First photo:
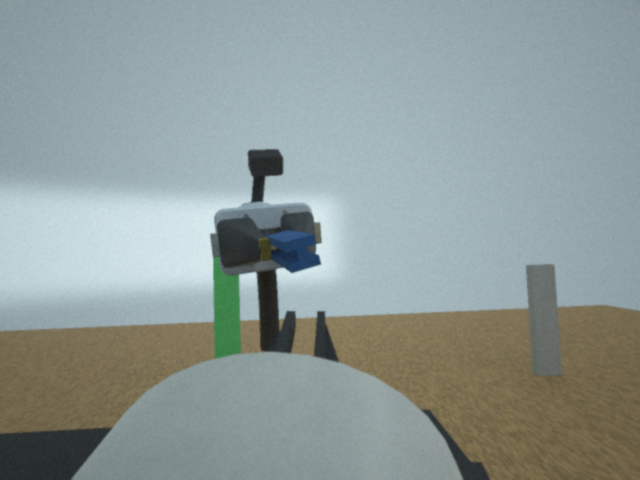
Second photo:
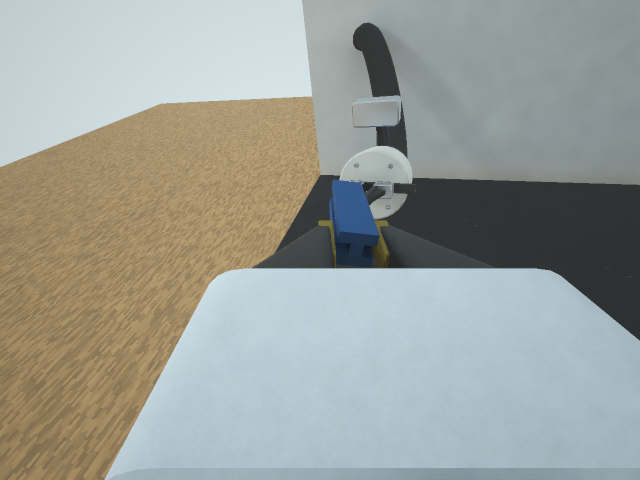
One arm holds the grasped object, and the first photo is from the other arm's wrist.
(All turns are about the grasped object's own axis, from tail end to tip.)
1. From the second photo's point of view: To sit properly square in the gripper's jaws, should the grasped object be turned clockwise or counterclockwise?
Counterclockwise
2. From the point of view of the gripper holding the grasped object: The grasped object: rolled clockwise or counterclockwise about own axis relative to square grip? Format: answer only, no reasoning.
Clockwise
